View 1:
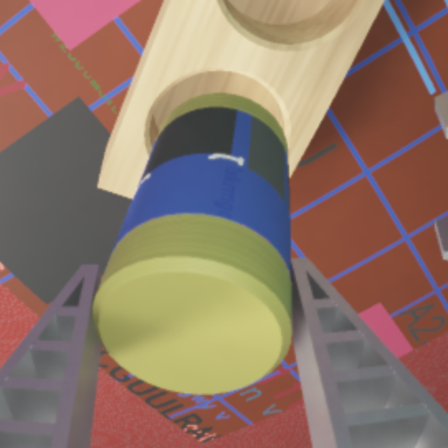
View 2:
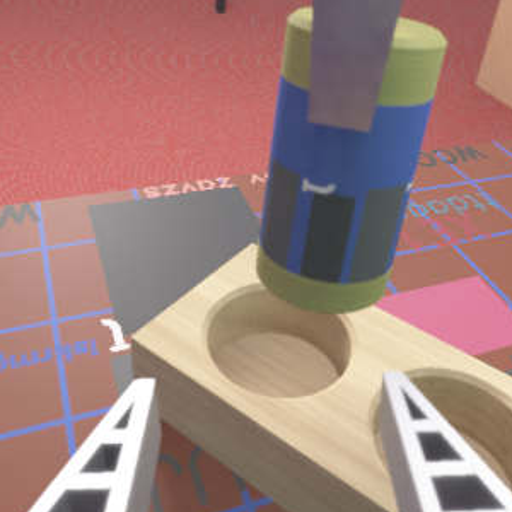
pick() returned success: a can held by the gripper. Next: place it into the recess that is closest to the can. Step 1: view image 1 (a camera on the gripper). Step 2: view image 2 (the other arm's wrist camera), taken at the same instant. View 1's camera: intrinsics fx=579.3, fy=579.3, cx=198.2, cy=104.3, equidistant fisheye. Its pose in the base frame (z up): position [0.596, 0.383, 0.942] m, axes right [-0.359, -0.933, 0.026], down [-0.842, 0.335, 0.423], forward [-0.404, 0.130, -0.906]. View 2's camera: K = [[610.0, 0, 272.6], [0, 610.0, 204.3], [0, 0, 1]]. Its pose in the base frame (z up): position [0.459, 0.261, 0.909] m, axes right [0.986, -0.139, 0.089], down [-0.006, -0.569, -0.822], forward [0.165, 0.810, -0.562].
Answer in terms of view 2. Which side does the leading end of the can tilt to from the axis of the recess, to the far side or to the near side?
Near side
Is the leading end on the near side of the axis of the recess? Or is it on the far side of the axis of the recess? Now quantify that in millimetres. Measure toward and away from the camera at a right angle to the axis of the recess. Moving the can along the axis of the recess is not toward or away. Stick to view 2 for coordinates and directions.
0.6 mm to the near side
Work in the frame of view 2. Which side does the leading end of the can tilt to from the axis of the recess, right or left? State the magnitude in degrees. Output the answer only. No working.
1° left
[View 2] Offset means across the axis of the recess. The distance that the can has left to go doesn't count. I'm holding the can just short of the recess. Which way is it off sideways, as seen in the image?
Right.
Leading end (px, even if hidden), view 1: (222, 150)
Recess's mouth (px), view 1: (217, 136)
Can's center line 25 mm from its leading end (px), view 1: (215, 193)
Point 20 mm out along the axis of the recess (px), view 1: (221, 163)
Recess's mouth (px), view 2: (280, 334)
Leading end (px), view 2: (319, 278)
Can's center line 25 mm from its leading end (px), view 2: (332, 209)
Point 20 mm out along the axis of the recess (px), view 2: (285, 292)
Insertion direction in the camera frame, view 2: [-0.09, 0.82, 0.56]
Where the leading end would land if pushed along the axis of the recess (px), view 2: (308, 340)
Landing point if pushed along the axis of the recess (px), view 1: (217, 111)
